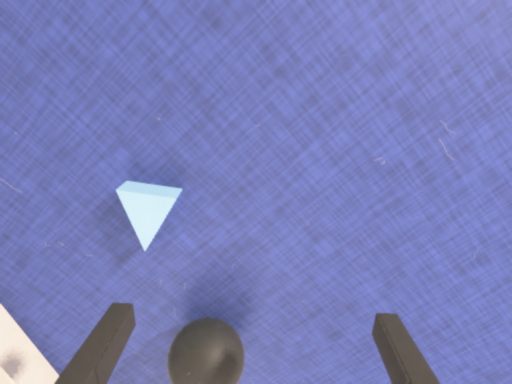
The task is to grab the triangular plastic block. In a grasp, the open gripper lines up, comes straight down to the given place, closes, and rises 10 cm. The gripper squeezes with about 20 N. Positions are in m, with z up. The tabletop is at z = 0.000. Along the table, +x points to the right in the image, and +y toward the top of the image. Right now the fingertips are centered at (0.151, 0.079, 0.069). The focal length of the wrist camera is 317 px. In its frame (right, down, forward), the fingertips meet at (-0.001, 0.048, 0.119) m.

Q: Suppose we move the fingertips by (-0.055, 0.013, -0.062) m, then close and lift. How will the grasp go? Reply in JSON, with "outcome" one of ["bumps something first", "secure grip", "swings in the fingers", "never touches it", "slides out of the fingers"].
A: {"outcome": "secure grip"}

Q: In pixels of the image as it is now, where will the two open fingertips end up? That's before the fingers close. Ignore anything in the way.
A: (73, 211) and (238, 217)

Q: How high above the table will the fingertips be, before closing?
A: 0.007 m

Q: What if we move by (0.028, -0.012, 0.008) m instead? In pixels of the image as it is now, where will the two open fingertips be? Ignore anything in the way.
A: (207, 356) and (452, 366)

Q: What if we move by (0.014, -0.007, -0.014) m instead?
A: (180, 304) and (392, 312)

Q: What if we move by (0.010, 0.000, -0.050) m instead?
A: (189, 245) and (361, 252)
